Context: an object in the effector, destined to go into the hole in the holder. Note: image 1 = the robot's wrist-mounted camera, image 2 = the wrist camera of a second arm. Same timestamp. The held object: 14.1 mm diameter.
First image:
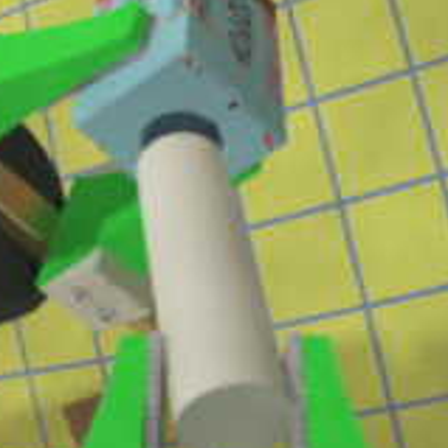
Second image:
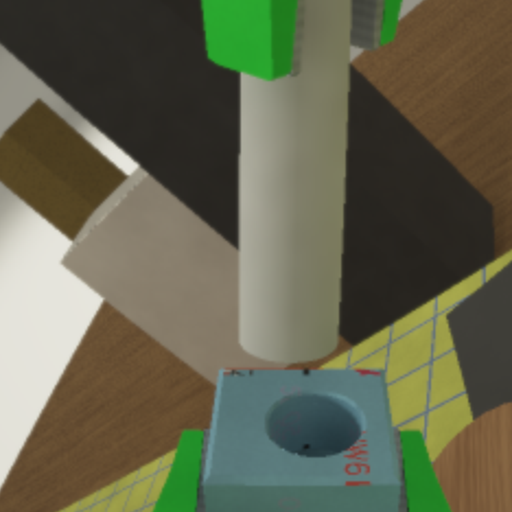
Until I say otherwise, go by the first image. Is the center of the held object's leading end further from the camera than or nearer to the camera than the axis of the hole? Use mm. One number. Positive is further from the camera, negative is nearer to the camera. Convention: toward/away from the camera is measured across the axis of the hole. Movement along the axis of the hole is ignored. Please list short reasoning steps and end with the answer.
The first image: tip at (180, 169), hole at (182, 146)
The second image: tip at (288, 340), hole at (315, 422)
Let g be the gap along the axis, d the offset away from the first image's camera, and s the offset to the right in the first image
s ≈ -0.1 mm
In the first image it looks 3.8 mm out along the axis: 0.62 g + 0.78 d = 3.8
In the second image it looks 11.7 mm out along the axis: 0.75 g - 0.44 d + 0.5 s = 11.7
Solving: g = 12.6 mm, d = -5.2 mm
Answer: -5.2
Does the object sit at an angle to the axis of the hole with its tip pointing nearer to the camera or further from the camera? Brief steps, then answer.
If it were straight, the object would be seen about 40° from end-on
It's seen about 35° from end-on
Its tail end leans 40 - 35 = 5° nearer to the camera, so its tip points further from the camera
Answer: further
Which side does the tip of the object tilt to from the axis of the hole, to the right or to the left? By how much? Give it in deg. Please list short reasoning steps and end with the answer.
Tip at (180, 169)
50 mm back along its center line: (229, 401)
If it were straight, that would be at (167, 427)
The difference has a component of 60.0 px to the right
At about 8.31 px/mm, that's 60.0 / 8.31 = 7.2 mm
Its tail end leans asin(7.2 / 50) = 8° that way, so its tip points to the left
Answer: 8 degrees left
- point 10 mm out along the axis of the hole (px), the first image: (180, 183)
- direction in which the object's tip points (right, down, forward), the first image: [-0.16, -0.45, 0.88]
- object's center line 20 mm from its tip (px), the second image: (291, 206)
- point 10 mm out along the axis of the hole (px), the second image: (316, 369)
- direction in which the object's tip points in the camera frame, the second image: [-0.03, 0.96, 0.27]
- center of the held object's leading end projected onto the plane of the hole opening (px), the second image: (289, 407)
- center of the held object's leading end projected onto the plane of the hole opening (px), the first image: (183, 122)
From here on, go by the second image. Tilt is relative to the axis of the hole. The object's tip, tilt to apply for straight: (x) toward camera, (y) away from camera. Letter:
y
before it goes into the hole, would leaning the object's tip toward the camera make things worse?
yes
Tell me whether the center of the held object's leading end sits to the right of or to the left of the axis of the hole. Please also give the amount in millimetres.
3.9 mm left
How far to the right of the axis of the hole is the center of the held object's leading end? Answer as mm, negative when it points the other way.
-3.9
